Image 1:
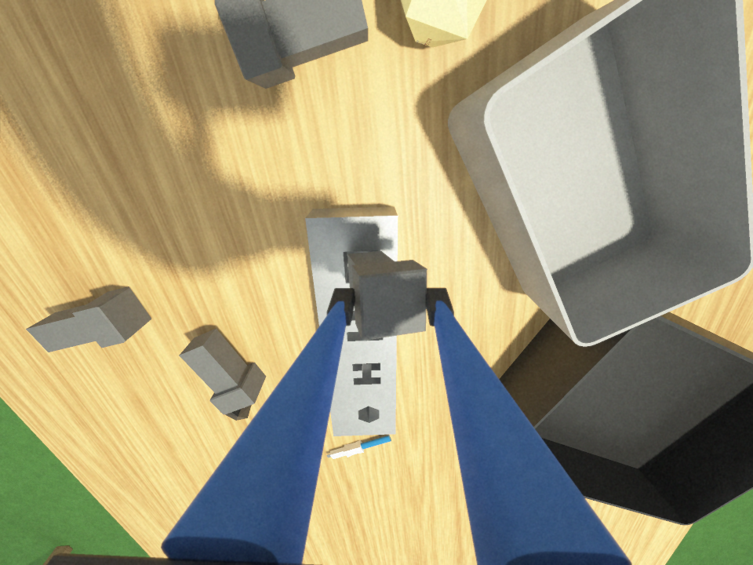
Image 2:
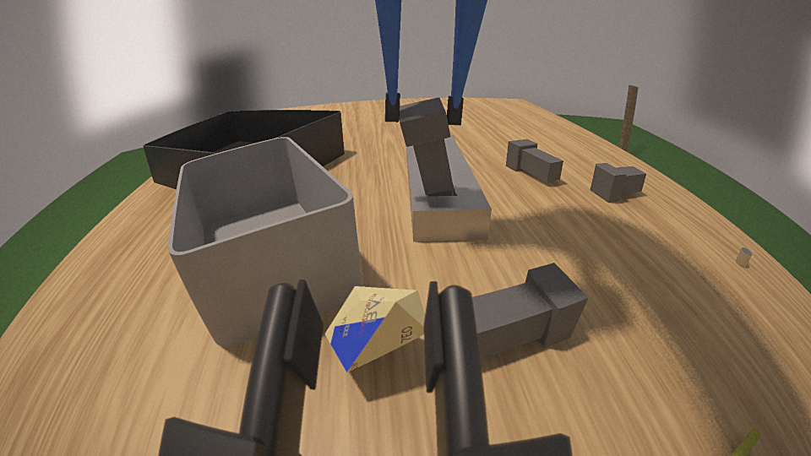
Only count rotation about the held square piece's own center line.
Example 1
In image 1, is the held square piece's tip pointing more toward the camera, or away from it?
away
